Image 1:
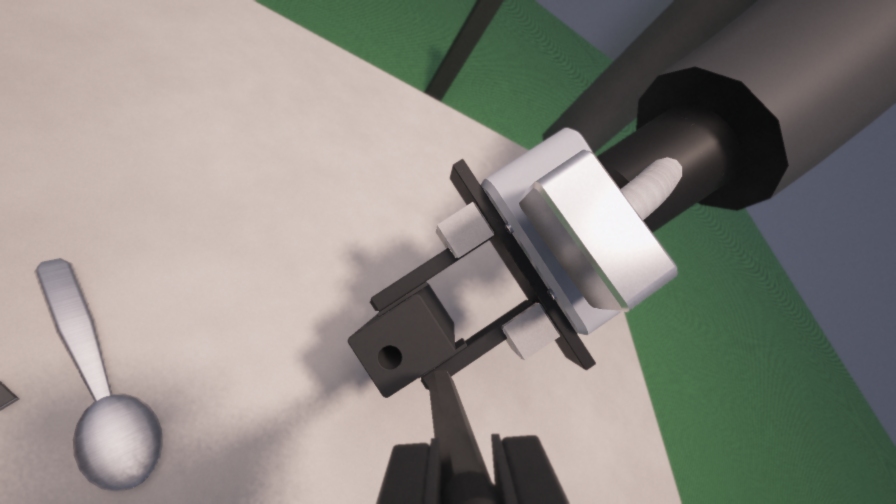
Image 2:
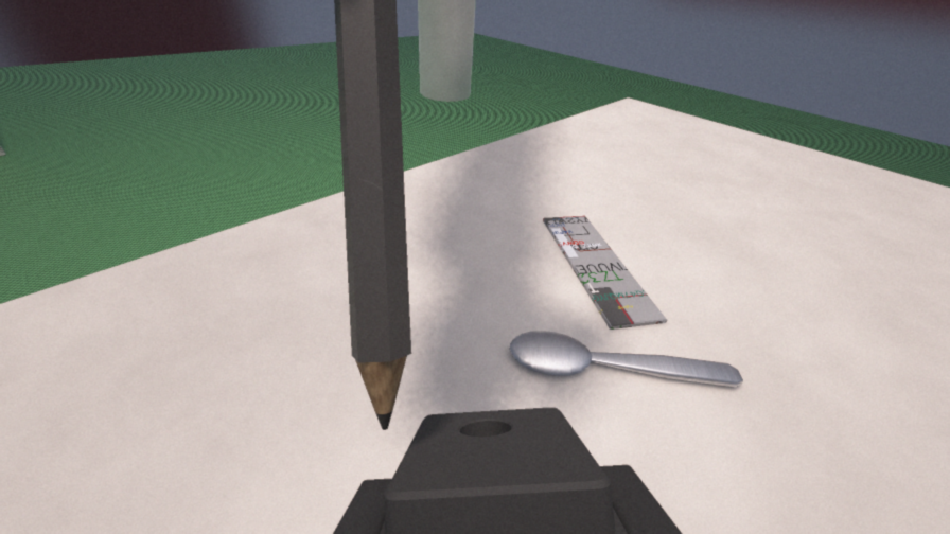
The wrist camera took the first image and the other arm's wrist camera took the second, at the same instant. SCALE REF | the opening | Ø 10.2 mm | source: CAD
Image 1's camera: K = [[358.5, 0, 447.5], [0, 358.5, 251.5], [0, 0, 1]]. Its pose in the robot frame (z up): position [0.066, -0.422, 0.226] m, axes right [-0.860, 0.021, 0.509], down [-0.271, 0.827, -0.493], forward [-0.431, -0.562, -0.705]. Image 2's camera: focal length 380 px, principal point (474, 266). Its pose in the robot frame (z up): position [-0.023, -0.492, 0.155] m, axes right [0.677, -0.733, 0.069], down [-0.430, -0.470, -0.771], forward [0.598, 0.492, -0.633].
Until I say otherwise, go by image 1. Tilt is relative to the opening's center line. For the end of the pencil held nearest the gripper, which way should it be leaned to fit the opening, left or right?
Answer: left
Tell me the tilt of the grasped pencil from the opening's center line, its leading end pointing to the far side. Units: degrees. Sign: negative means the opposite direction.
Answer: +7
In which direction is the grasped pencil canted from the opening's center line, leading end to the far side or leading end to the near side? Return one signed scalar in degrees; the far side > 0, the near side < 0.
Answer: +7
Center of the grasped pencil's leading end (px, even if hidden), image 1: (439, 374)
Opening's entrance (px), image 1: (389, 357)
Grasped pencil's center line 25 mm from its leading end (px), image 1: (443, 391)
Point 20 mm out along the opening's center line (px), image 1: (380, 373)
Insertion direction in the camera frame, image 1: [0.01, 0.00, 1.00]
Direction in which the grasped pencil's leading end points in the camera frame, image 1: [-0.08, 0.10, 0.99]
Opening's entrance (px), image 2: (485, 427)
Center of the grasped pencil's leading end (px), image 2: (385, 428)
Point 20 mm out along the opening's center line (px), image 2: (478, 324)
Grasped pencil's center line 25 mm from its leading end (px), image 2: (377, 272)
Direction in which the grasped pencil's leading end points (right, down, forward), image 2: [0.04, 1.00, 0.04]
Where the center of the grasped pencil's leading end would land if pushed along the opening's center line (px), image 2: (386, 463)
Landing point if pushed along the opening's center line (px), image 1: (439, 369)
